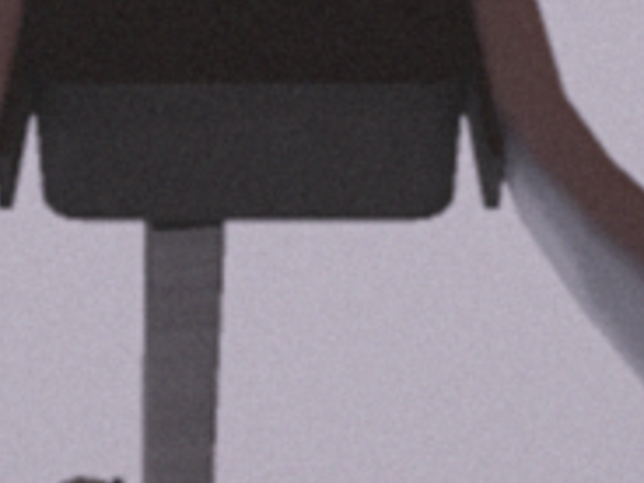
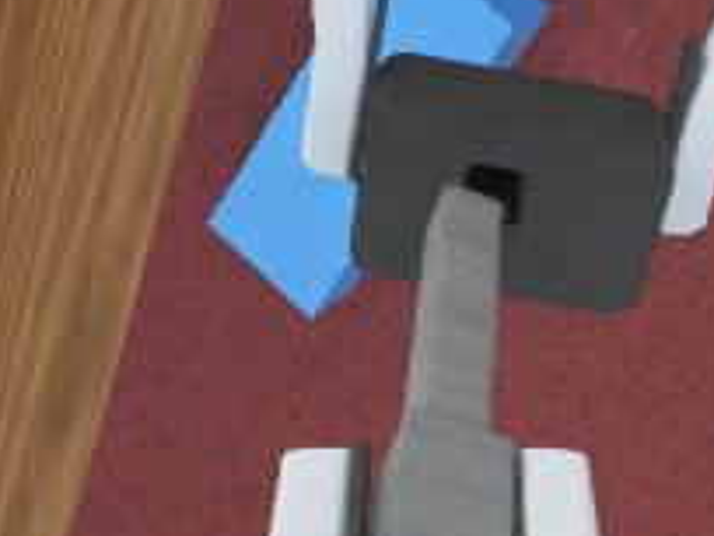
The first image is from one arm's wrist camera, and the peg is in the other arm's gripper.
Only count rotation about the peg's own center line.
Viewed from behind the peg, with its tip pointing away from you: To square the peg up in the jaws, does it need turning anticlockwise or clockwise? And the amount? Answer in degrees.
20 degrees anticlockwise
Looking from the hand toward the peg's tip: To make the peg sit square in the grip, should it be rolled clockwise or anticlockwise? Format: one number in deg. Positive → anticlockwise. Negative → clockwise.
20
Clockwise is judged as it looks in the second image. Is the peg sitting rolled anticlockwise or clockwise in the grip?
Clockwise
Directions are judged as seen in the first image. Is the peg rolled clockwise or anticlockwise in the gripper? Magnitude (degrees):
20 degrees anticlockwise
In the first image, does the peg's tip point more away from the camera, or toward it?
Toward
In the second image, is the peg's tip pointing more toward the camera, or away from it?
Away
